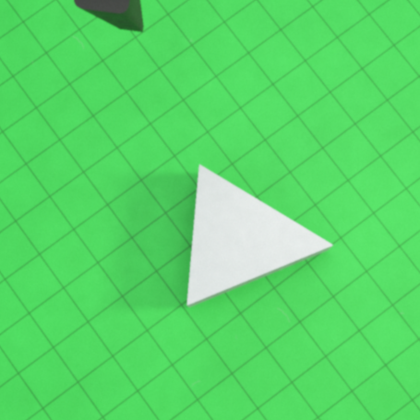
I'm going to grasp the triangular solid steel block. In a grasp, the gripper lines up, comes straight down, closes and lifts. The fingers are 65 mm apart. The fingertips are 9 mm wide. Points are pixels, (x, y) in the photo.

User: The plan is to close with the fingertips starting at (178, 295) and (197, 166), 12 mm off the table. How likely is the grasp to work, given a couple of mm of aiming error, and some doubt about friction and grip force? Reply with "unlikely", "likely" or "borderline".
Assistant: unlikely
